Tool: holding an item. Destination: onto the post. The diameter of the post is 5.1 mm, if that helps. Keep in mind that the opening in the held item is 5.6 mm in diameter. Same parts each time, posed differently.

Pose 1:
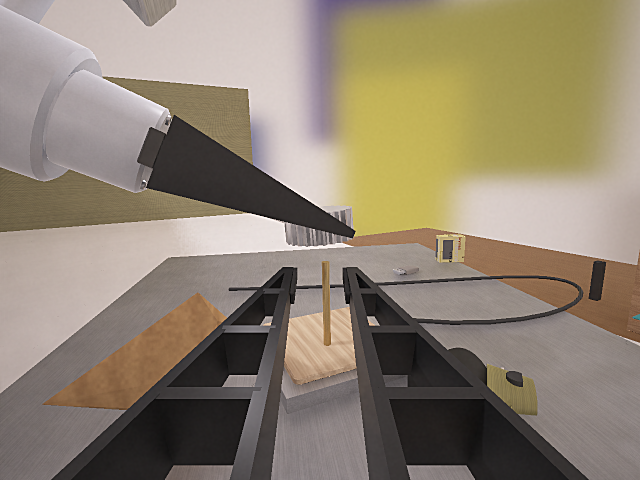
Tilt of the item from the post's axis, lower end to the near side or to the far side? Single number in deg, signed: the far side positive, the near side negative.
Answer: 0

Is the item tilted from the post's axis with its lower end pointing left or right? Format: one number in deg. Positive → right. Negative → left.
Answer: +4
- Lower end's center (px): (320, 238)
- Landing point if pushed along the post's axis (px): (320, 262)
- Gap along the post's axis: 16 mm

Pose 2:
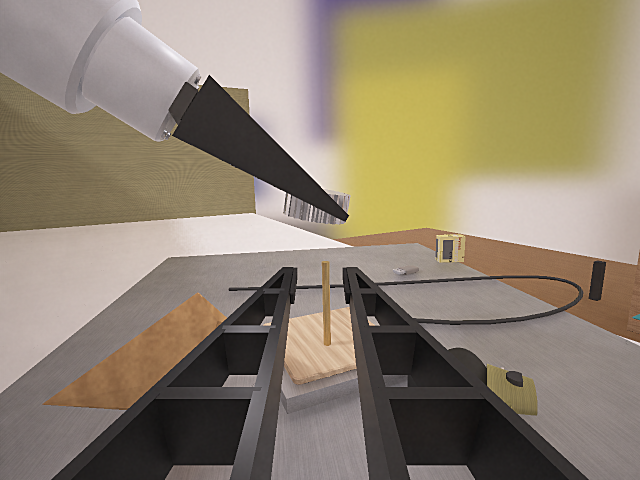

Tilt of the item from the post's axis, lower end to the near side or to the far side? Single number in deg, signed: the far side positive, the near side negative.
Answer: +1

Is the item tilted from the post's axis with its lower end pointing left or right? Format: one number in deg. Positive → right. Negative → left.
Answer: -11
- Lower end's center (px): (314, 217)
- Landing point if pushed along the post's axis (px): (315, 256)
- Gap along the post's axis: 28 mm

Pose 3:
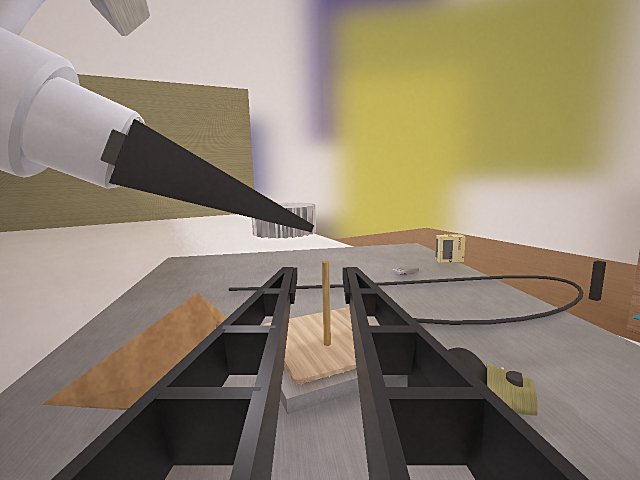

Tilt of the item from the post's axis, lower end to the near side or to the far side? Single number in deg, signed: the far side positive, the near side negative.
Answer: 0

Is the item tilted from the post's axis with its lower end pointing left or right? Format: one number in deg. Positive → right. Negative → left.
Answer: 0
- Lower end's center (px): (284, 232)
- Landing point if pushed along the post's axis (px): (285, 257)
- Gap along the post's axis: 18 mm

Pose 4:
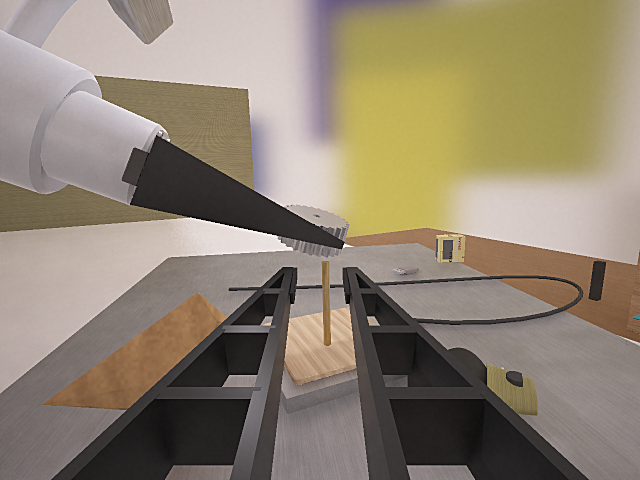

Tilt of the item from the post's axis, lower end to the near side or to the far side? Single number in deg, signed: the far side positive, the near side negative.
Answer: +8

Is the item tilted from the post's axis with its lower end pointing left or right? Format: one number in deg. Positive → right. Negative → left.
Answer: -16
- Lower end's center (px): (309, 242)
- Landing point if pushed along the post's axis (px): (310, 261)
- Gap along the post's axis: 13 mm

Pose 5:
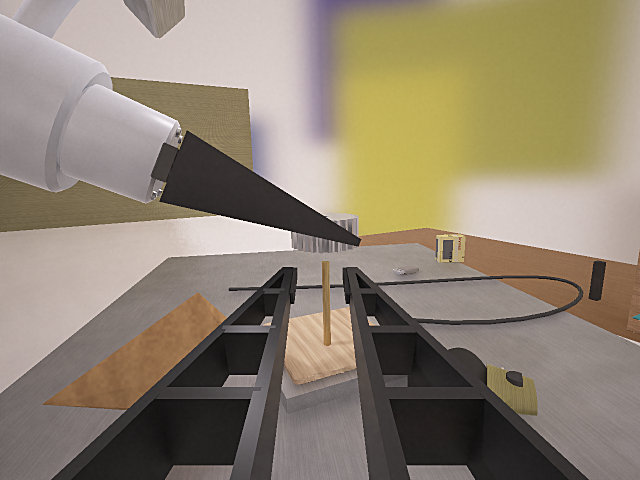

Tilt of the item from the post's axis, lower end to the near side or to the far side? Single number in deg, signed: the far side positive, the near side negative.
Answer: 0

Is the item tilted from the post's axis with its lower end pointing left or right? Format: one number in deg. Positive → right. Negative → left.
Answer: 0
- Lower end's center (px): (325, 245)
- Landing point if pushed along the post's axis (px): (325, 261)
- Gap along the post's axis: 11 mm
